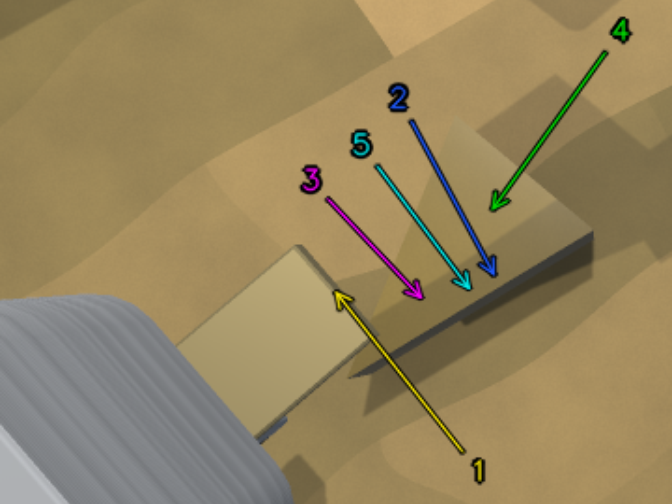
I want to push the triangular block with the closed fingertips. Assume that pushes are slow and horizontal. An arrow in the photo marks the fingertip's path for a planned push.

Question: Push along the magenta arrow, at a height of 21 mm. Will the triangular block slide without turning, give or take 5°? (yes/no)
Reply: no
